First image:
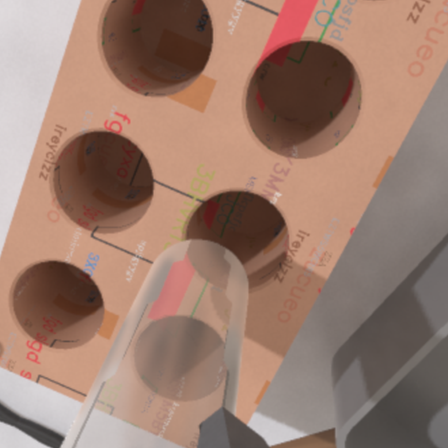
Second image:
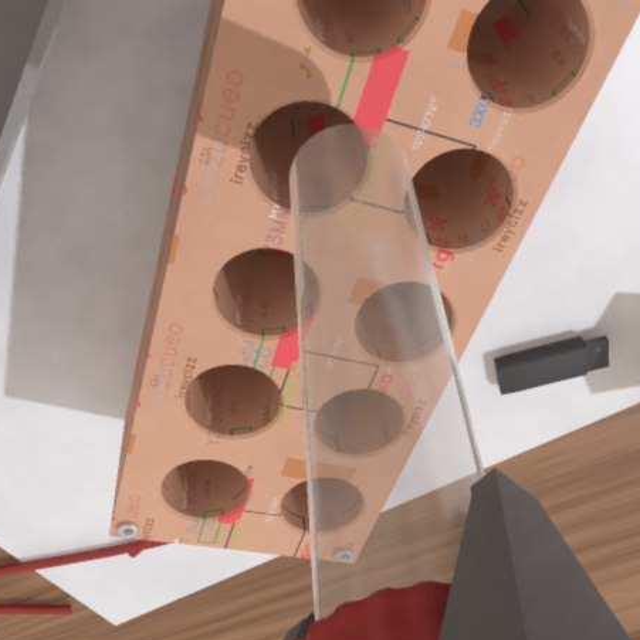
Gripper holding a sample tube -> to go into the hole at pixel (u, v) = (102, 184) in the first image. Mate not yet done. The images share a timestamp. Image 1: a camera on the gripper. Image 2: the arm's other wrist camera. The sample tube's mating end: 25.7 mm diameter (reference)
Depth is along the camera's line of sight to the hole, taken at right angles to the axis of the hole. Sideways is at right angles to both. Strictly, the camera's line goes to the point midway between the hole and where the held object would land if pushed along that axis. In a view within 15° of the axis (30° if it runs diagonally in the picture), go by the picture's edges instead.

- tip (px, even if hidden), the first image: (197, 288)
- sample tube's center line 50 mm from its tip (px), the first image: (173, 367)
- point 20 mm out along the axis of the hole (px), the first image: (84, 203)
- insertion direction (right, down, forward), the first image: [0.20, -0.44, 0.88]
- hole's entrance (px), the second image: (459, 202)
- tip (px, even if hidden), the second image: (349, 178)
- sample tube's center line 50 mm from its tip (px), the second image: (372, 328)
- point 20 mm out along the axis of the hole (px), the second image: (476, 245)
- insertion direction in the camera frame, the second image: [-0.13, -0.69, 0.71]
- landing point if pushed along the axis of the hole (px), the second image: (340, 135)
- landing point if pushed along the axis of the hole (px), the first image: (206, 261)
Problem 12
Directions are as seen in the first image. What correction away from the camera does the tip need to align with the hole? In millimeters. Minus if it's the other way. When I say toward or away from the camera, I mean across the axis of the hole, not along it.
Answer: -3.7
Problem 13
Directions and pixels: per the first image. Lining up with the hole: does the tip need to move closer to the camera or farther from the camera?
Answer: closer
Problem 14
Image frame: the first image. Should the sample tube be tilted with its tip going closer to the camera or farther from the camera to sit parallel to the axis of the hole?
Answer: closer
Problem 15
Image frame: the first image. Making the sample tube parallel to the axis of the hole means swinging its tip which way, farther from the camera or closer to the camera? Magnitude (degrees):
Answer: closer, 3 degrees
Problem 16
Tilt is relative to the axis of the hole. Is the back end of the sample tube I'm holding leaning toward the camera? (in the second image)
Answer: No.
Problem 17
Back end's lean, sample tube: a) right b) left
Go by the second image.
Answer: b
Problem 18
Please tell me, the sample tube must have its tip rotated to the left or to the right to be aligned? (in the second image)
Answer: To the left.
